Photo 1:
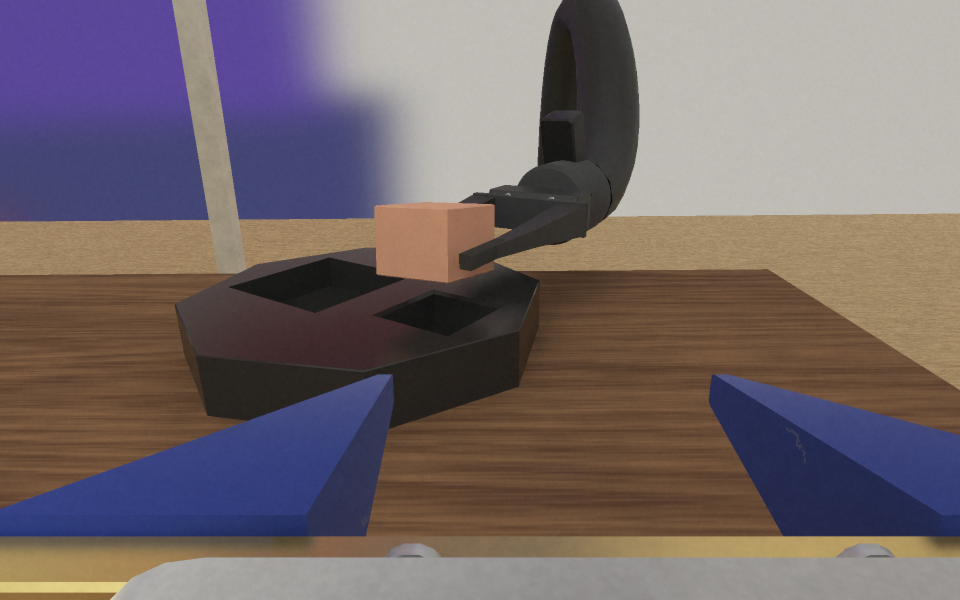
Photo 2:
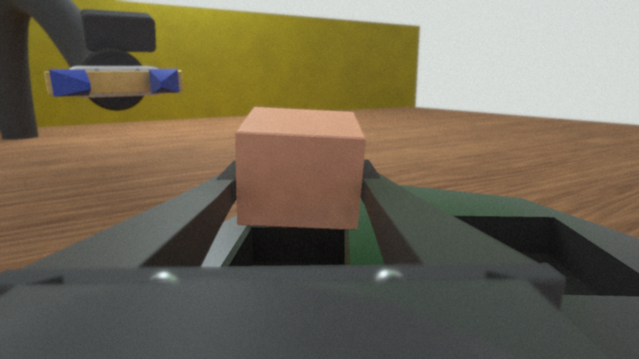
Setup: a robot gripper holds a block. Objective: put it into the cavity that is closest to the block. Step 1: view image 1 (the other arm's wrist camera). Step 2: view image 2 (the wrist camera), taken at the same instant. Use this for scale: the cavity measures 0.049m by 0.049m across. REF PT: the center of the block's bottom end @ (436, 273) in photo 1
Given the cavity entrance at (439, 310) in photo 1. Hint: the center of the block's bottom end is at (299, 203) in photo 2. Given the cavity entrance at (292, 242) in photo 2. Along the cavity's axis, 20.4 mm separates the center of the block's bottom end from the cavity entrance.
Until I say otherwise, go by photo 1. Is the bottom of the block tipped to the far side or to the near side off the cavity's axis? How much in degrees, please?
7° to the near side

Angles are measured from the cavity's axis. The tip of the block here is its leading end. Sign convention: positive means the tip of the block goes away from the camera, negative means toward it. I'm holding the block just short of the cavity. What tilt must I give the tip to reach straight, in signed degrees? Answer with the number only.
7

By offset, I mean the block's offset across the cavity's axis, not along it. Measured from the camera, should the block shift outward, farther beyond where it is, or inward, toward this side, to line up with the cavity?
Inward

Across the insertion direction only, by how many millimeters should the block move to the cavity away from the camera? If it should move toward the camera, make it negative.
-5.3 mm

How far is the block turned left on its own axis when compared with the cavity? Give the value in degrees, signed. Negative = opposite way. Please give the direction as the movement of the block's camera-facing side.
-4
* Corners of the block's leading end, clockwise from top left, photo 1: (378, 275), (427, 264), (492, 270), (447, 283)
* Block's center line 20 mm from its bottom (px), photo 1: (436, 237)
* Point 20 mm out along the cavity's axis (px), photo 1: (438, 276)
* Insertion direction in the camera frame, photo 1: [0.01, 0.94, 0.34]
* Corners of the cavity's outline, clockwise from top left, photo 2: (251, 223), (344, 224), (345, 268), (225, 265)
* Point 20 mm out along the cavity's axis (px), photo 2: (291, 201)
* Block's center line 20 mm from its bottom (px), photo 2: (301, 160)
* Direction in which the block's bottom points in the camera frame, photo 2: [-0.05, 0.93, 0.36]
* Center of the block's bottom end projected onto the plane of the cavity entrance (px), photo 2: (300, 246)
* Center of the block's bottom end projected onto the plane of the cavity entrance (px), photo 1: (438, 307)

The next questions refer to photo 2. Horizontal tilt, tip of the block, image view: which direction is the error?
Left
